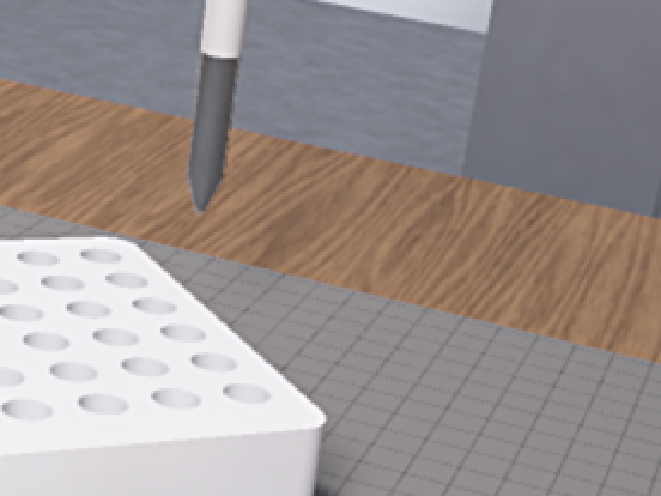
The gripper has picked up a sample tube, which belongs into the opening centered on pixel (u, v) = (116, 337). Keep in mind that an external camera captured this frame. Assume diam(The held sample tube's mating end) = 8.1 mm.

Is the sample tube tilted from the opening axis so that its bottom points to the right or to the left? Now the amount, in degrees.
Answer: 0°
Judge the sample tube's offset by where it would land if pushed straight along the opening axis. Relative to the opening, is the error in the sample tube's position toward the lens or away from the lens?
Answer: Away from the lens
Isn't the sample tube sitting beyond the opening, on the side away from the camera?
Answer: Yes
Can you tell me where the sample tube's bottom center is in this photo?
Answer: (200, 213)
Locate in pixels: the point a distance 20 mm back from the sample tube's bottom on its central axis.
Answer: (212, 119)
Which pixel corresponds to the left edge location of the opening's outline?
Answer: (92, 334)
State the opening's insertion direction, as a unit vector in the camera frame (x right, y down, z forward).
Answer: [-0.13, 0.92, 0.37]
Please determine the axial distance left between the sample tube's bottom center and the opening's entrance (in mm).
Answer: 13.3
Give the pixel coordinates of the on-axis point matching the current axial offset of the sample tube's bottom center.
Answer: (123, 271)
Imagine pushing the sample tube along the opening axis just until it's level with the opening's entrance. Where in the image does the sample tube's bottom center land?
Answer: (192, 273)
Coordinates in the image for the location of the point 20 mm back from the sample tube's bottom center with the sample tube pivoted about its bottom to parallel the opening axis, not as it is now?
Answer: (212, 119)
